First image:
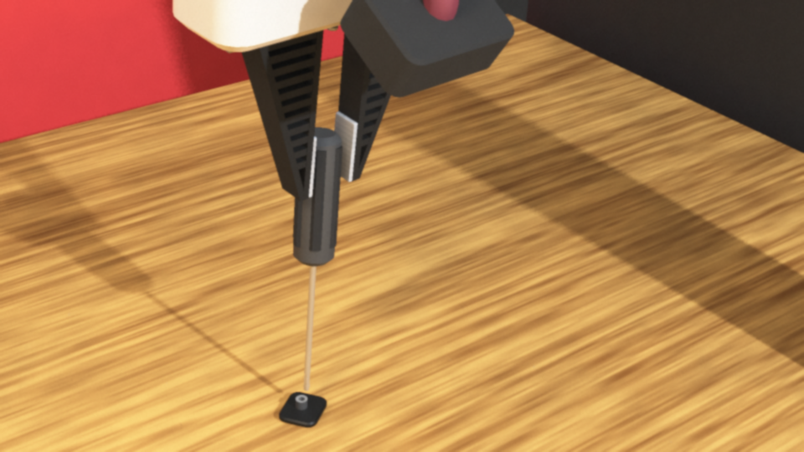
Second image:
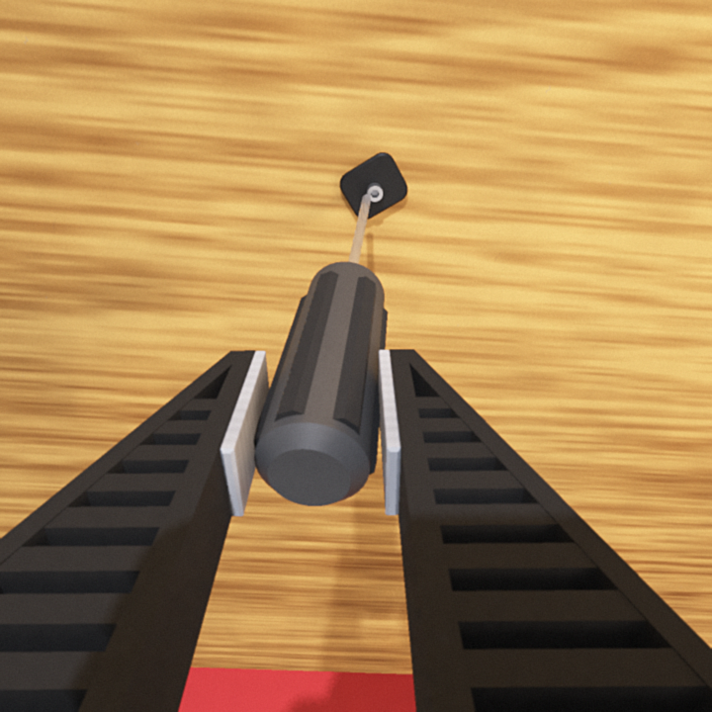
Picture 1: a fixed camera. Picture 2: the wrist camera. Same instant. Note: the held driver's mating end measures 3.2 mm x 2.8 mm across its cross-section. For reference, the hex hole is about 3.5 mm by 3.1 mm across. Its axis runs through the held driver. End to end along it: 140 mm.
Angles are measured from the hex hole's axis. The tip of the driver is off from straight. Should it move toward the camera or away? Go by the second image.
away
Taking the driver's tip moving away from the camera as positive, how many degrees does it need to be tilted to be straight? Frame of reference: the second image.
2.6°
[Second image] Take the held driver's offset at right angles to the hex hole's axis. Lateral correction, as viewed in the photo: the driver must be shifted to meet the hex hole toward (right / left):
Right
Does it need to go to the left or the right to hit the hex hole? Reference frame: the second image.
right
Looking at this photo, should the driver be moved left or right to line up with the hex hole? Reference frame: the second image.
It should be moved right.
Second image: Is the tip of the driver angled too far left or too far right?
Too far right
